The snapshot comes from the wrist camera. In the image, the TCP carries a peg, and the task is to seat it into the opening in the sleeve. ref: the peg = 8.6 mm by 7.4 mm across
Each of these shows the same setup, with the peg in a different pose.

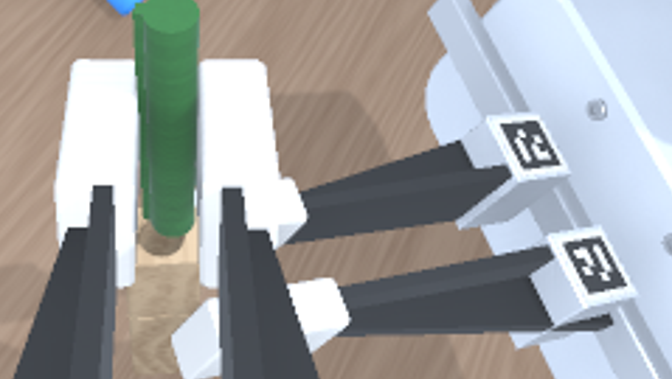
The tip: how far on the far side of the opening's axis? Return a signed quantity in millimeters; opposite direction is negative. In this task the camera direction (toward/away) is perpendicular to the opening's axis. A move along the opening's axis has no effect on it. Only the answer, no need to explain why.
-1
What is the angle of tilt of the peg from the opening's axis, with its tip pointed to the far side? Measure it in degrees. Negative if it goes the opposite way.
-5
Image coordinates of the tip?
(173, 218)
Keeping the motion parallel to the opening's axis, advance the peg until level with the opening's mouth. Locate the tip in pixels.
(172, 240)

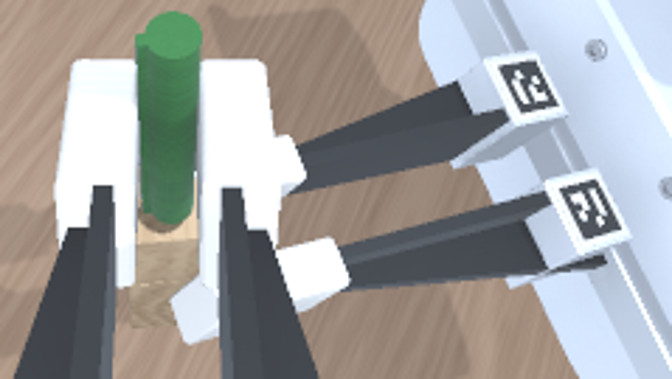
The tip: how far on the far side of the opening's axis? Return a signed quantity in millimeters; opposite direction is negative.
0
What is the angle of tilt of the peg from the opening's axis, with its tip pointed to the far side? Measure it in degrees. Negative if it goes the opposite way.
-5
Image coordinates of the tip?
(171, 204)
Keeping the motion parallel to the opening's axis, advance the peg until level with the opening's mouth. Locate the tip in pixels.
(171, 209)

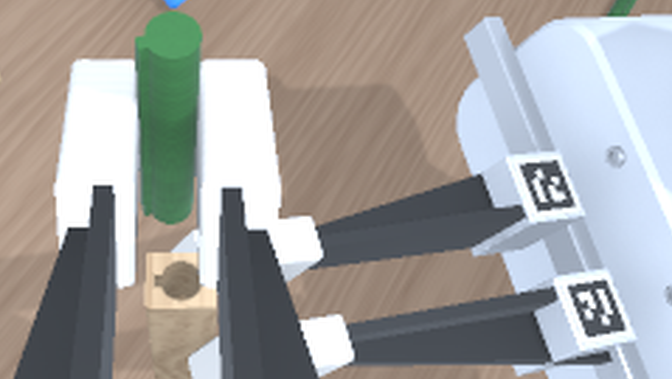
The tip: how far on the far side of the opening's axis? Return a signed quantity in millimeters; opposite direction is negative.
4
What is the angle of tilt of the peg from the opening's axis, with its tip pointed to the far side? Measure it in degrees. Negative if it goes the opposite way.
-3
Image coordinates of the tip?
(171, 204)
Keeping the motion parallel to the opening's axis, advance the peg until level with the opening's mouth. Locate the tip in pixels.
(173, 260)

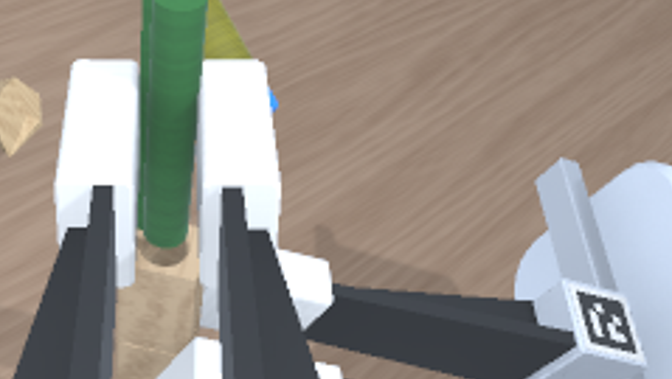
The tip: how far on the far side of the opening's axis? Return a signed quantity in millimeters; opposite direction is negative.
0
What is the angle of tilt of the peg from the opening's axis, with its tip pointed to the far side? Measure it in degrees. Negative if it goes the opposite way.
0
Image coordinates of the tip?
(165, 230)
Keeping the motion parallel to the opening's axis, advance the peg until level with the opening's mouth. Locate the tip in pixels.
(164, 246)
